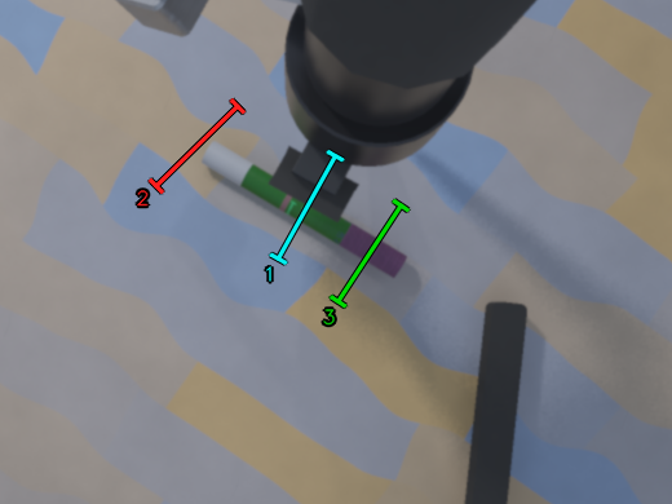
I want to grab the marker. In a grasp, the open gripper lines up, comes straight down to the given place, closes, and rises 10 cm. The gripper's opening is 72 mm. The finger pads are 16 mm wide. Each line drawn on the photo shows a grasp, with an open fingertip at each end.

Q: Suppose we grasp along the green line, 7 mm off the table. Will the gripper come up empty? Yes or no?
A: No
